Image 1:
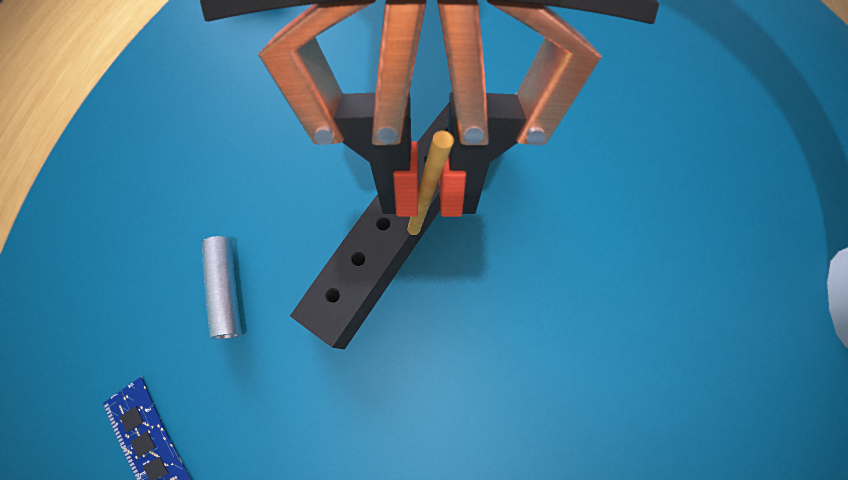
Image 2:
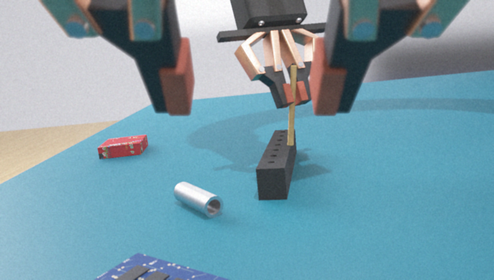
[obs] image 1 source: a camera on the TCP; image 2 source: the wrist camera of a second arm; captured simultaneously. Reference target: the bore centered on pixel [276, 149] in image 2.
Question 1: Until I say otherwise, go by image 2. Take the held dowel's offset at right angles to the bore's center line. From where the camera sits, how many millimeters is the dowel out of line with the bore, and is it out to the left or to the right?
12.0 mm, to the right
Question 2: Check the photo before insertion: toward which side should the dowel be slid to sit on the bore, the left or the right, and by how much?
The left, 12.0 mm
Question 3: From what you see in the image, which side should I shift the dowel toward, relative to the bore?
The left
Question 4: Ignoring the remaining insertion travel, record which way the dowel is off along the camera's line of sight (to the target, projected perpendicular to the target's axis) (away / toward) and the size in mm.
Away, 2.7 mm
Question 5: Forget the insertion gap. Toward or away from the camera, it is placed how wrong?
Too far away from the camera
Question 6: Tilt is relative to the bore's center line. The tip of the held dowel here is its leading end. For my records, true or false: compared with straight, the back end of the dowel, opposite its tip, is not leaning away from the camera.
False
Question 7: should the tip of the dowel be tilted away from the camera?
yes
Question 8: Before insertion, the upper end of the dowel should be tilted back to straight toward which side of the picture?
Left
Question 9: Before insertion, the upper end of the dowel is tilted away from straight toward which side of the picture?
Right
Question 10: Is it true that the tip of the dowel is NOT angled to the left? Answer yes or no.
no
